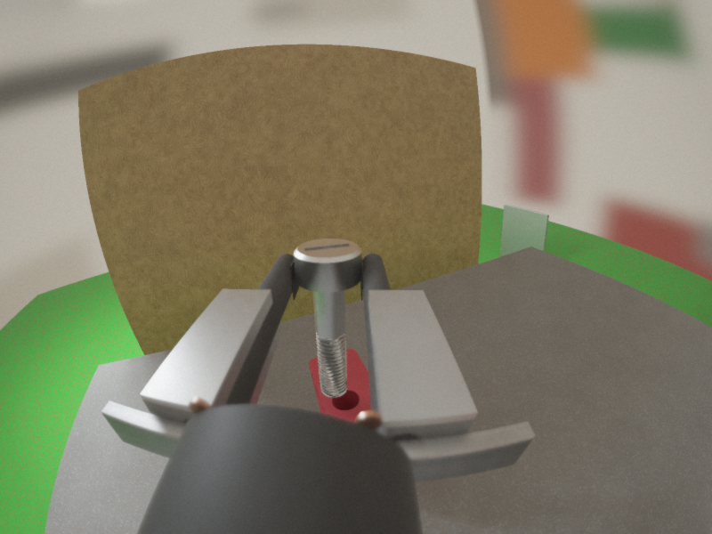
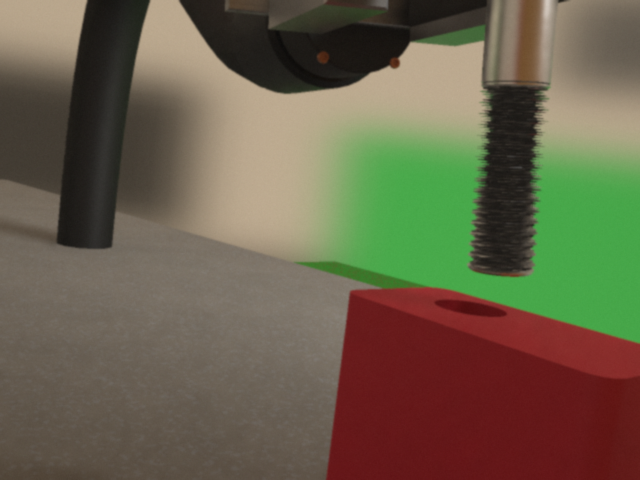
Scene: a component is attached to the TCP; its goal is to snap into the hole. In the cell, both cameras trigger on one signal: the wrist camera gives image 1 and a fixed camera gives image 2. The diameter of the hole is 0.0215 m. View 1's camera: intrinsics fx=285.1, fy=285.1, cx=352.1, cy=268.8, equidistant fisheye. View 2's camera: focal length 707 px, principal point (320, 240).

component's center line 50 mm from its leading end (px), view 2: (514, 100)
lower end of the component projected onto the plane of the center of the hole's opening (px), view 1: (335, 399)
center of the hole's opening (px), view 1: (345, 399)
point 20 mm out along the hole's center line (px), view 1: (342, 382)
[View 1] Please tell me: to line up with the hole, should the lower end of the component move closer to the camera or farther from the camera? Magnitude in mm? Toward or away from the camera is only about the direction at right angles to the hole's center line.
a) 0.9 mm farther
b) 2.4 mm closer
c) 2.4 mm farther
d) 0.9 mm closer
b
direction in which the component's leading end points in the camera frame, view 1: [0.00, 0.92, 0.38]
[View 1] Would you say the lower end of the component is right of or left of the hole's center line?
left
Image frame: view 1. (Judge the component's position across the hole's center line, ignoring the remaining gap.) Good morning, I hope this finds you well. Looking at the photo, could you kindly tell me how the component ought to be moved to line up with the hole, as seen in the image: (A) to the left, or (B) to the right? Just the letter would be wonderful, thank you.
B
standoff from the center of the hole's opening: 12.0 mm
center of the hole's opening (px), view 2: (470, 307)
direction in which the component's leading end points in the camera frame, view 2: [-0.04, 0.99, 0.15]
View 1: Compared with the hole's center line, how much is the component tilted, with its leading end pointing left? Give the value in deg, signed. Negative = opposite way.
5
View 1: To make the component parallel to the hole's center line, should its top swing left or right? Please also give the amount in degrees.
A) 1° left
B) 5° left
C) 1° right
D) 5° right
B
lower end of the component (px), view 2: (500, 270)
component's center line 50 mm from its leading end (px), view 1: (331, 336)
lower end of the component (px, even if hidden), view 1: (333, 389)
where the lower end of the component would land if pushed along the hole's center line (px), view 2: (494, 309)
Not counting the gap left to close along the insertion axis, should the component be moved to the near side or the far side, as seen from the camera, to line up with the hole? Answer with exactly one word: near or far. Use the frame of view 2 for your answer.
near
